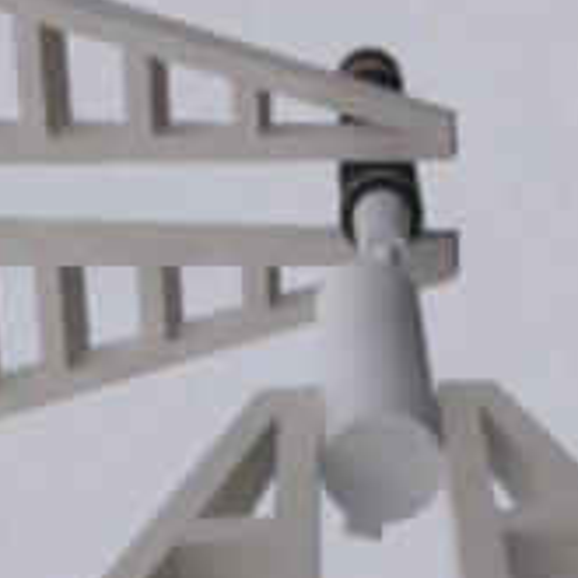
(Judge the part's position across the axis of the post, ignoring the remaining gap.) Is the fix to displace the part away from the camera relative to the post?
Yes
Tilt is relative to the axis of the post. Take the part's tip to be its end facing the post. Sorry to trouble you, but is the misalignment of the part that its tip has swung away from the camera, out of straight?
No
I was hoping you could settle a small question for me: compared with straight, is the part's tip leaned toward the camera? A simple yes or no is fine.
Yes
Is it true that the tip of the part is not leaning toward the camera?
No
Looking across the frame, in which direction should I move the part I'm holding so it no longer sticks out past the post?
To the right.
